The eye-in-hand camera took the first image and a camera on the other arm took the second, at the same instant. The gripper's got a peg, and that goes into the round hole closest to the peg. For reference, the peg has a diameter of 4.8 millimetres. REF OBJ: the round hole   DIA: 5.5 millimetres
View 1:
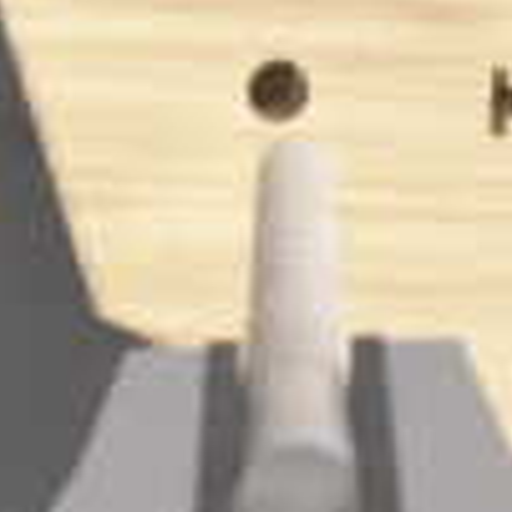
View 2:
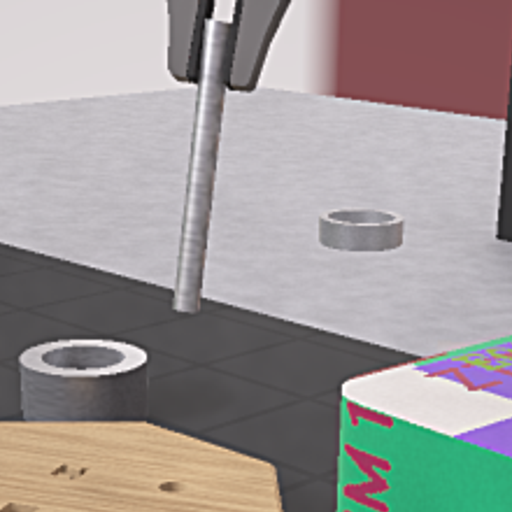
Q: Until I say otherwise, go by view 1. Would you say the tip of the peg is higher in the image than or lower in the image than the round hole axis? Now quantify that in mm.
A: Lower, 2.3 mm

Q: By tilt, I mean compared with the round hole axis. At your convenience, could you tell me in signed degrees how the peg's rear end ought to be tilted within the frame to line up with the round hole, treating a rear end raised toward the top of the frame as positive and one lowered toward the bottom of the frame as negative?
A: +6.9°

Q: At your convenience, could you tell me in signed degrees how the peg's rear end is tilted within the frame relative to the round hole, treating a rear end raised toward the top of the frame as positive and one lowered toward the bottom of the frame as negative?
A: -6.9°

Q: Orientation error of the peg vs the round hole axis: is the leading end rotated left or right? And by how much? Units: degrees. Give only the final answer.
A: Right, 5.2°
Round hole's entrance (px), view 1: [278, 91]
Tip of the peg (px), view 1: [292, 173]
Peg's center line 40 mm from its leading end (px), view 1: [296, 414]
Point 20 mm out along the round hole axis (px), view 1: [302, 115]
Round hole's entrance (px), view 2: [173, 486]
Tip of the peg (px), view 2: [185, 309]
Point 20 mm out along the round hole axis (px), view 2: [171, 385]
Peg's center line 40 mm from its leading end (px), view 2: [213, 75]
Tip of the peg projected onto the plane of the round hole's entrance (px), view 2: [187, 483]
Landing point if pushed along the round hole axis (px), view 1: [254, 119]
